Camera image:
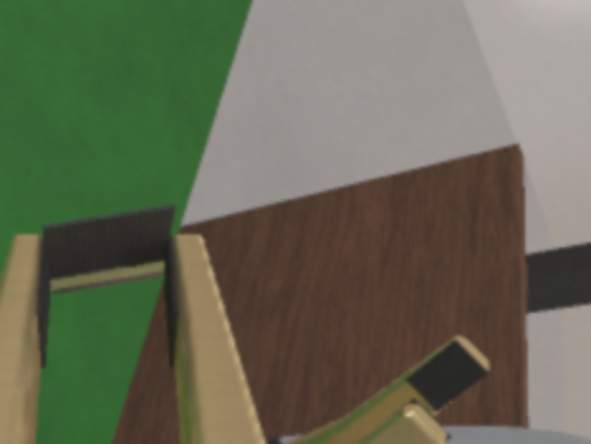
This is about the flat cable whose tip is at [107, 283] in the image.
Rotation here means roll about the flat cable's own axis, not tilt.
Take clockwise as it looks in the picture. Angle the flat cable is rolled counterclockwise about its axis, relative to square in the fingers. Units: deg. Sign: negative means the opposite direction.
+10
